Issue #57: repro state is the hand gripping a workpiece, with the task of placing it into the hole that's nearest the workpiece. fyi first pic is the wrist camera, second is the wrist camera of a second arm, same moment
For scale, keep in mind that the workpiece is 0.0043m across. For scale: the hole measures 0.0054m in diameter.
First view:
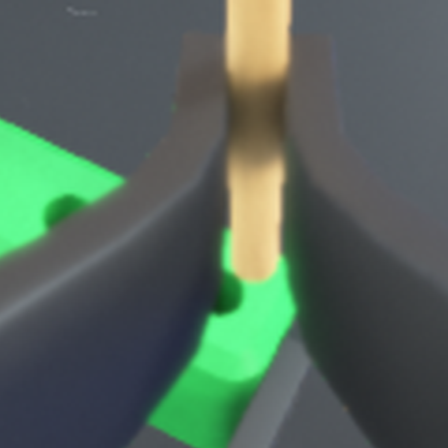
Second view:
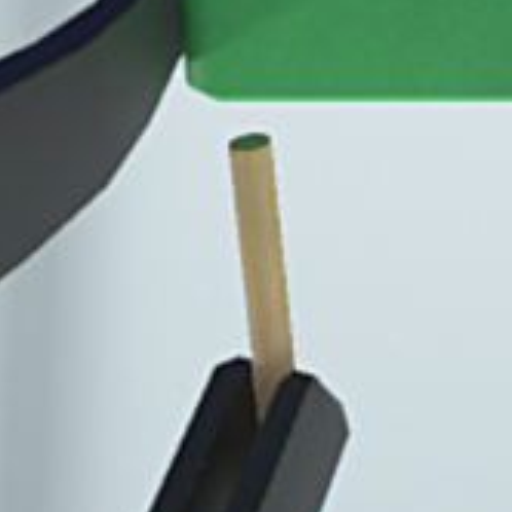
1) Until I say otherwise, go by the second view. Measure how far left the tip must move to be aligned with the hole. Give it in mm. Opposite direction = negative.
-2.6
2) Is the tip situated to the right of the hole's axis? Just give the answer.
no
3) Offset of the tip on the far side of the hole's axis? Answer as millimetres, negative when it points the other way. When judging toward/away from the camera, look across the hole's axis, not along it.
+0.8
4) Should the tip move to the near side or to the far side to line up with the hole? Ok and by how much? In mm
0.8 mm to the near side
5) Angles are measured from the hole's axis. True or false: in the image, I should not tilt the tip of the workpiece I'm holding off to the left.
True
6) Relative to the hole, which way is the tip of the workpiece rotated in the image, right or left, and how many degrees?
Left, 2 degrees
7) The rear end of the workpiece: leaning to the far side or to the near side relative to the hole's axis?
near side
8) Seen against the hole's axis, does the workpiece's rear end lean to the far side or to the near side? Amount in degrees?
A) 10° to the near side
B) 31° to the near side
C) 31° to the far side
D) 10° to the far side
A
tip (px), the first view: (254, 260)
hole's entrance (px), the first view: (218, 291)
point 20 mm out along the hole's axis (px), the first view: (244, 182)
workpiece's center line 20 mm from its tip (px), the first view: (255, 164)
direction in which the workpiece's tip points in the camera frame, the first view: [-0.01, 0.58, 0.81]
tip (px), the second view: (249, 142)
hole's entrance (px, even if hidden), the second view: (271, 71)
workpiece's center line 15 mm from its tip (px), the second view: (264, 279)
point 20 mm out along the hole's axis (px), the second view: (283, 242)
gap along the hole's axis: 8.1 mm
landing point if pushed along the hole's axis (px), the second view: (244, 70)
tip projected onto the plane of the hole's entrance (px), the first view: (243, 301)
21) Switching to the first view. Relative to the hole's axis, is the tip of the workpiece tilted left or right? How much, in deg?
6° right
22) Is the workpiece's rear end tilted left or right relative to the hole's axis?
left
